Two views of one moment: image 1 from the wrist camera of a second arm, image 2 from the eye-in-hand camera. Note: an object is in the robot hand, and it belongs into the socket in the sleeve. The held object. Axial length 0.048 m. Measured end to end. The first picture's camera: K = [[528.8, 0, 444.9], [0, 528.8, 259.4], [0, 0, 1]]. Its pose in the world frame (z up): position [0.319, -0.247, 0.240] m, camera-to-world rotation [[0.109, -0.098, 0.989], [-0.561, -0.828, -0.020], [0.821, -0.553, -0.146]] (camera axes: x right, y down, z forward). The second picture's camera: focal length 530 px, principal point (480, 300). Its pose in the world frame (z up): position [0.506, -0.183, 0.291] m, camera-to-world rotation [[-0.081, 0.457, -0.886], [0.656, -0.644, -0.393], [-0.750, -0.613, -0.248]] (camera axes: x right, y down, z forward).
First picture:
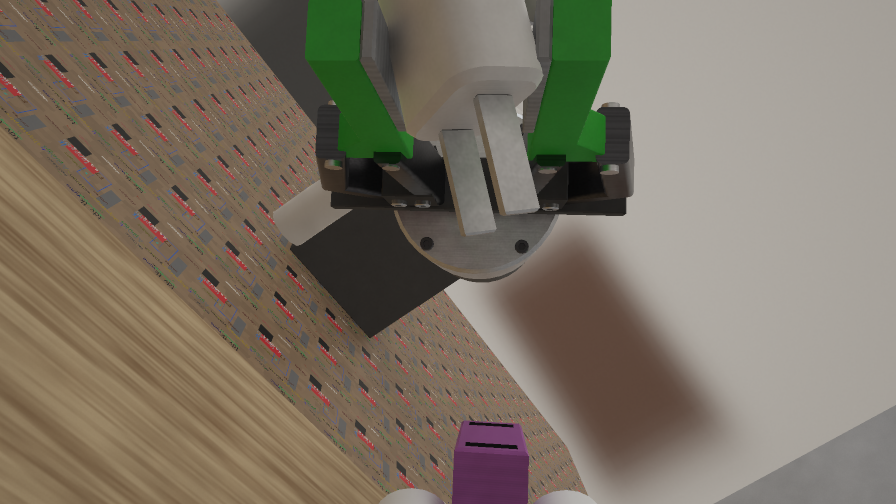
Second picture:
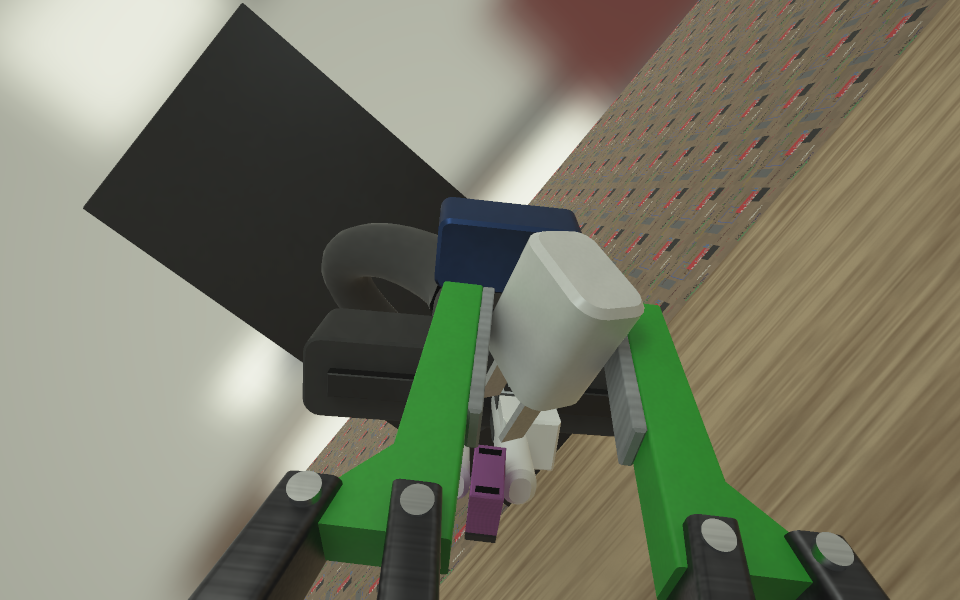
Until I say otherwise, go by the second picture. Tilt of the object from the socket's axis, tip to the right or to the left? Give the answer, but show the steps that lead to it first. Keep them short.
Tip at (498, 416)
30 mm back along its center line: (549, 332)
If it were straight, that would be at (513, 324)
The difference has a component of 36.9 px to the right
At about 4.81 px/mm, that's 36.9 / 4.81 = 7.7 mm
Its tail end leans asin(7.7 / 30) = 15° that way, so its tip points to the left
Final answer: left

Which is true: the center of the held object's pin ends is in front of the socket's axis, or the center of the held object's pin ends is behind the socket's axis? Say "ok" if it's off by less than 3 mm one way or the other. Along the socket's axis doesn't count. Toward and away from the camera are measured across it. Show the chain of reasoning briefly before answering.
The second picture: tip at (498, 416), socket at (488, 470)
The first picture: tip at (498, 224), socket at (491, 434)
Let g be the gap along the axis, d the offset away from the second picture's camera, and s the offset to the right in the second picture
s ≈ 0.3 mm
In the second picture it looks 12.8 mm out along the axis: 0.56 g + 0.83 d = 12.8
In the first picture it looks 31.8 mm out along the axis: 0.97 g - 0.22 d + 0.01 s = 31.8
Solving: g = 31.5 mm, d = -5.8 mm
Final answer: in front

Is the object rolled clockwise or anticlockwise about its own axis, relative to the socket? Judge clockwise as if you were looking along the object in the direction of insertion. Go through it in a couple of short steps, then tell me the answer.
Across its tip, its midline runs from (486, 392) to (511, 440)
Matched to the socket, that would run from (500, 393) to (496, 440)
So it's rolled about 31° anticlockwise
Final answer: anticlockwise

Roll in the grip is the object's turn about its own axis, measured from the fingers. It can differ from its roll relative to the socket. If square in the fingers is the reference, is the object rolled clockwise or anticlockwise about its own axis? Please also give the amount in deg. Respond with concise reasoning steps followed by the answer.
Across its tip, its midline runs from (486, 392) to (511, 440)
Square in the fingers, that would run from (500, 393) to (496, 440)
So it's rolled about 31° anticlockwise
Final answer: anticlockwise, 31 degrees

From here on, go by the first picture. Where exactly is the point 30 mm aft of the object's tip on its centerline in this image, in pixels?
(457, 51)

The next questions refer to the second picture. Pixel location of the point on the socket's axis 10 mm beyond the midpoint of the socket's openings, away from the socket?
(492, 449)

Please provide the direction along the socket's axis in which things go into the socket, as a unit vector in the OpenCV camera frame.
[-0.08, 0.78, 0.62]

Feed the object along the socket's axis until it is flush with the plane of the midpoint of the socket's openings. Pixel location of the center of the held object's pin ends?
(487, 487)

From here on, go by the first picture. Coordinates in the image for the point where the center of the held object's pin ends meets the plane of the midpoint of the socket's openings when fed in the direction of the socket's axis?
(492, 425)

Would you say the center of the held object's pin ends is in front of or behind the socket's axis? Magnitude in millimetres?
behind, 5.6 mm

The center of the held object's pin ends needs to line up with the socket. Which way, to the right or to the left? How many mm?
left, 0.1 mm
